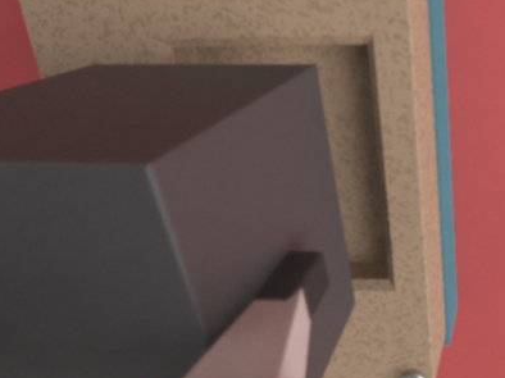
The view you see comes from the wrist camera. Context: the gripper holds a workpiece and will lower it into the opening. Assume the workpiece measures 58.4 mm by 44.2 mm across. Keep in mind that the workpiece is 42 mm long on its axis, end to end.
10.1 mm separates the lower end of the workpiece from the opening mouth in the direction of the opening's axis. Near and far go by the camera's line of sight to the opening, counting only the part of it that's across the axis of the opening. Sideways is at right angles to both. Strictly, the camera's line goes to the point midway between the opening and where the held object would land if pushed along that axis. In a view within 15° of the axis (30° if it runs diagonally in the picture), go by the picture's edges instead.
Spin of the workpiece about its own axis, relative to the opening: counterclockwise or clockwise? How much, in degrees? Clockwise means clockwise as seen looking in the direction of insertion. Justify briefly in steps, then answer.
Across its leading end, its midline runs from (205,63) to (266,299)
Matched to the opening, that would run from (202,63) to (268,299)
So it's rolled about 1° clockwise
Answer: 1° clockwise
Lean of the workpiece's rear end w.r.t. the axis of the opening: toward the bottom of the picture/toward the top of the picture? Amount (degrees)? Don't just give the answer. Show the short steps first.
Leading end at (239,194)
30 mm back along its center line: (126,296)
If it were straight, that would be at (119,276)
The difference has a component of 21.2 px toward the bottom of the picture
At about 6.71 px/mm, that's 21.2 / 6.71 = 3.2 mm
Its rear end leans asin(3.2 / 30) = 6° that way, so its leading end points toward the top of the picture
Answer: 6° down
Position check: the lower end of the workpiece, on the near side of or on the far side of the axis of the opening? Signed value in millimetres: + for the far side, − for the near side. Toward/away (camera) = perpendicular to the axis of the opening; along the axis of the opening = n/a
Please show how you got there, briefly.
Leading end at (239,194), opening at (282,173)
Gap along the axis ≈ 10.1 mm
Pushed straight in, it lands at (264,177)
Its miss has a component of 16.6 px to the far side
Scale that way ≈ 3.73 px/mm
Offset = 16.6 / 3.73 = 4.5 mm
Answer: 4.5
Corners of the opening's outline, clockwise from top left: (165,47), (365,44), (387,284), (213,281)
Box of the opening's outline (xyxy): [165, 44, 387, 284]
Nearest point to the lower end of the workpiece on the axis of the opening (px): (258,190)
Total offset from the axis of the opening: 4.7 mm
